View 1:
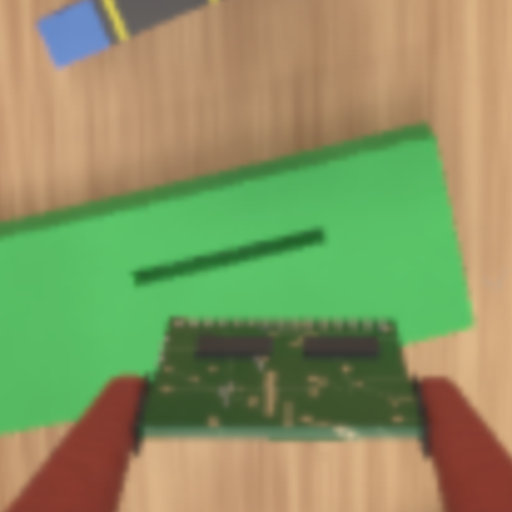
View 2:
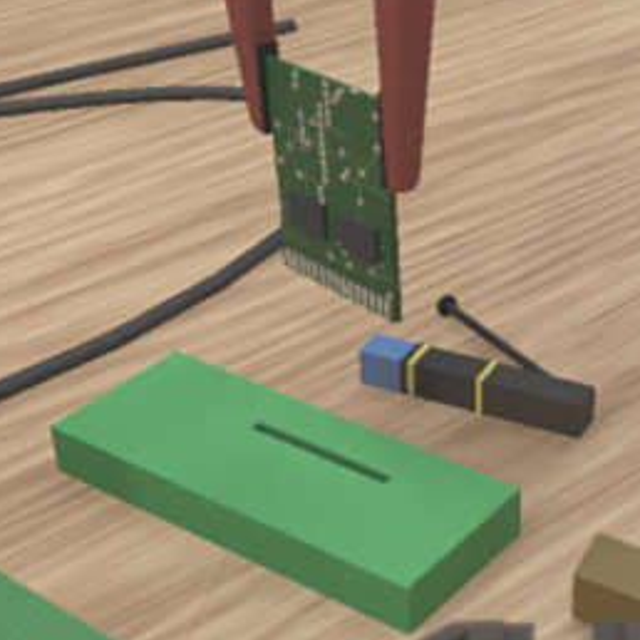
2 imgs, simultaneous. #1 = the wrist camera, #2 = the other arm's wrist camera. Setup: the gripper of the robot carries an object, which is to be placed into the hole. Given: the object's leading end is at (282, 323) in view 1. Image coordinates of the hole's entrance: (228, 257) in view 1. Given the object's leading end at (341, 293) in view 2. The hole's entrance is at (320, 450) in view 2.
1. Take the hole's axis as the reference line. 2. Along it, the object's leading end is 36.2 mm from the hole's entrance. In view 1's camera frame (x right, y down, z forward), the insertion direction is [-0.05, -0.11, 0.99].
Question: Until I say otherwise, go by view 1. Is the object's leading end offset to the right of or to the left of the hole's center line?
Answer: right
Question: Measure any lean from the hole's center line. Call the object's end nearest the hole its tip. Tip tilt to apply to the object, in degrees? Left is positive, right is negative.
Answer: +3°
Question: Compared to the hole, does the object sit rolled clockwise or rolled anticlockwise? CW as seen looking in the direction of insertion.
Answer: clockwise
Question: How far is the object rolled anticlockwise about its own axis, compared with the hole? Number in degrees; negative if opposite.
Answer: -14
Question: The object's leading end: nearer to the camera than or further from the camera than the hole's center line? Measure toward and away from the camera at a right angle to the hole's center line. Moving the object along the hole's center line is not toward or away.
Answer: nearer
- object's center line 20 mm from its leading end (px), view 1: (281, 376)
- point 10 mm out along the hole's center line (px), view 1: (228, 277)
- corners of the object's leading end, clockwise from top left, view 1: (169, 316), (395, 317), (394, 328), (169, 327)
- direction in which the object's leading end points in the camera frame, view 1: [0.00, -0.08, 1.00]
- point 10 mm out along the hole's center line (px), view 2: (316, 406)
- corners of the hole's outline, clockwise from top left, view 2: (251, 426), (259, 420), (392, 476), (384, 482)
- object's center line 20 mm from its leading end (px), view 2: (333, 184)
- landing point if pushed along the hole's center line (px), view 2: (352, 462)
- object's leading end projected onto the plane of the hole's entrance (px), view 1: (271, 245)
